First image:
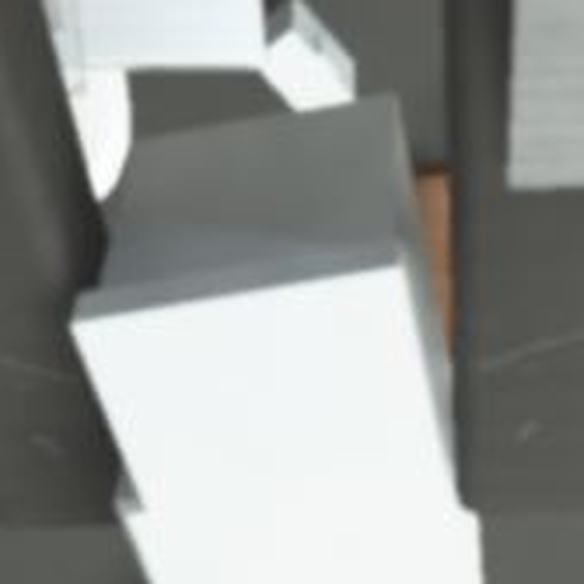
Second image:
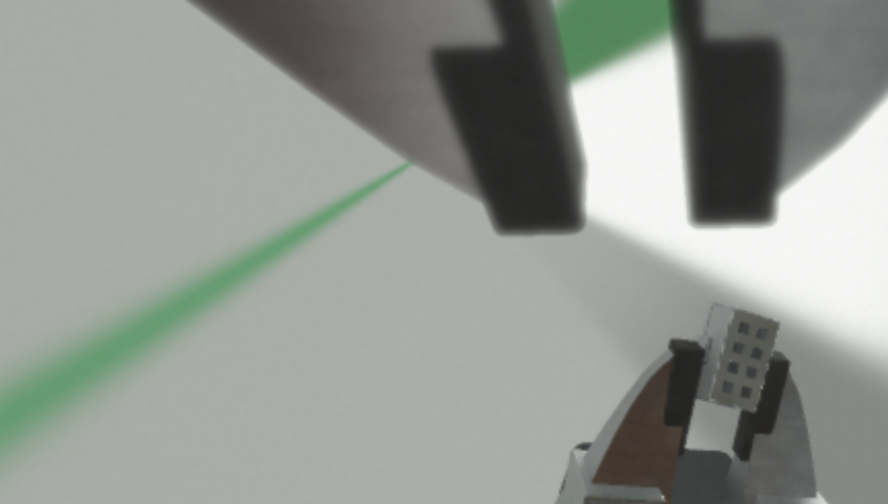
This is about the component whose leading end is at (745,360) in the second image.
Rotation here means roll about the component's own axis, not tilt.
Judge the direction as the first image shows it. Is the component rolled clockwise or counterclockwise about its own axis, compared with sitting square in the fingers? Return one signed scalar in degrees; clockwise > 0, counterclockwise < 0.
-9

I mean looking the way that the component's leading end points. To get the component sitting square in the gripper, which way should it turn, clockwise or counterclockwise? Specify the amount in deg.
clockwise, 9°

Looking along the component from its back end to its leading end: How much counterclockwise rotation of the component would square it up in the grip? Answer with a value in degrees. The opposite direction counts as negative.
-9
